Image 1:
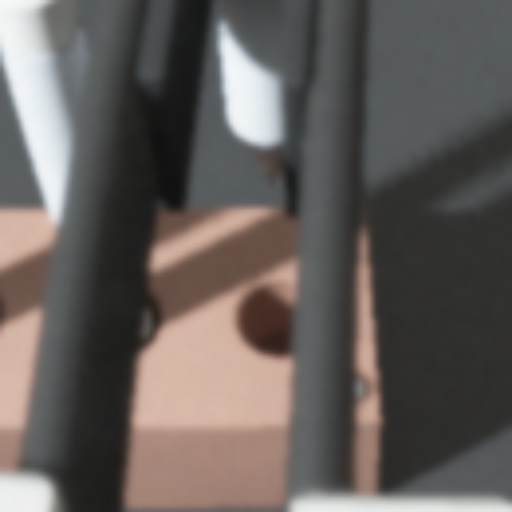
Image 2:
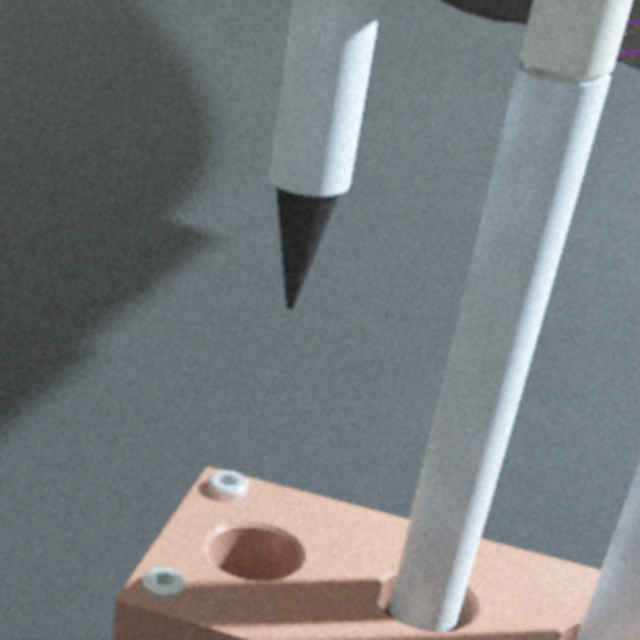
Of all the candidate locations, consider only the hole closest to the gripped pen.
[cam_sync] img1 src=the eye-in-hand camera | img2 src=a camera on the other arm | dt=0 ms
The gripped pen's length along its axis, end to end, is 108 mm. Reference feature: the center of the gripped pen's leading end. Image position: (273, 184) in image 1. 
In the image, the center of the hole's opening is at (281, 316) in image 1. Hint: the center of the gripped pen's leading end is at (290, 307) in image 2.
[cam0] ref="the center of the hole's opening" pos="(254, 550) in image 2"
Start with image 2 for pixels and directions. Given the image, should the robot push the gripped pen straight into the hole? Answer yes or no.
Yes. It's lined up and straight, so guide it straight in.
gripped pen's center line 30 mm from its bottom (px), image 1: (264, 53)
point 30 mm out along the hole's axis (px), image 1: (274, 225)
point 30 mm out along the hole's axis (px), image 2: (280, 380)
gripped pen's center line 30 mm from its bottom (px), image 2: (323, 82)
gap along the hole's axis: 41.3 mm
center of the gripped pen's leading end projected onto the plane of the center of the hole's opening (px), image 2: (253, 550)
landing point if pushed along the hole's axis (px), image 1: (282, 316)
